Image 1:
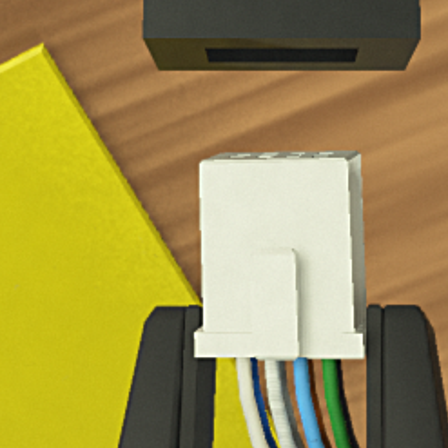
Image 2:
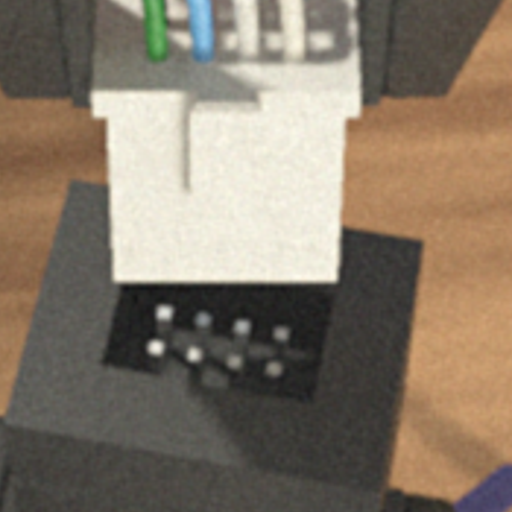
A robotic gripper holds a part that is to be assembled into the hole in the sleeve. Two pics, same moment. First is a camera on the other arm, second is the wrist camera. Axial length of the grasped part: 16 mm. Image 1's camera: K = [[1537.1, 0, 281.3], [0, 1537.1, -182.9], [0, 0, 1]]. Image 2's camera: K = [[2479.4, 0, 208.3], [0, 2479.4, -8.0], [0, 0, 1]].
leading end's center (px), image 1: (281, 155)
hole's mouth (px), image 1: (281, 55)
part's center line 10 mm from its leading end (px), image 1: (285, 272)
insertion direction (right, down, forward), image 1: [0.00, -0.95, 0.31]
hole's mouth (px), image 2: (218, 329)
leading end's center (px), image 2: (225, 235)
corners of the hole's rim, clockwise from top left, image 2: (127, 256), (335, 293), (313, 404), (100, 365)
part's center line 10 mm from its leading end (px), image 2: (225, 119)
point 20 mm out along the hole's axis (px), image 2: (217, 158)
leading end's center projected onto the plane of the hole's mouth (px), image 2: (225, 304)
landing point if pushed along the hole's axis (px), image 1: (281, 58)

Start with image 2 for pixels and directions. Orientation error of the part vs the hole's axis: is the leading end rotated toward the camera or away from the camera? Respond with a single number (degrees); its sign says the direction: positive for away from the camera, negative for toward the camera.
-10.8

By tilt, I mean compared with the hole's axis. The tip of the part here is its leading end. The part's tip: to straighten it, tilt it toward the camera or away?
Away, by 10.8°.

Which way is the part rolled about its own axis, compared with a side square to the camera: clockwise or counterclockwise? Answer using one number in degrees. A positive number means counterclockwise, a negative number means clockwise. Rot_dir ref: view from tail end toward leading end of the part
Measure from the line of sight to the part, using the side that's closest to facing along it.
0.3

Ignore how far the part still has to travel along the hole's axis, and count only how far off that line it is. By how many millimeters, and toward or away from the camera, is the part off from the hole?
2 mm away from the camera.

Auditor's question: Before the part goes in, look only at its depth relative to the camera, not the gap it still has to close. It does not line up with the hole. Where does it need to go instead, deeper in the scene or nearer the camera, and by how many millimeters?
Nearer the camera, 2 mm

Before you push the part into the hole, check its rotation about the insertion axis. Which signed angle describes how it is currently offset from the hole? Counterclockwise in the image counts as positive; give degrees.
+11.5°

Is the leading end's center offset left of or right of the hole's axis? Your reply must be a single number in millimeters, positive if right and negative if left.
0

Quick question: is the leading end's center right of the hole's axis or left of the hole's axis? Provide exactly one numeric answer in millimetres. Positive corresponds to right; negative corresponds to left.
0
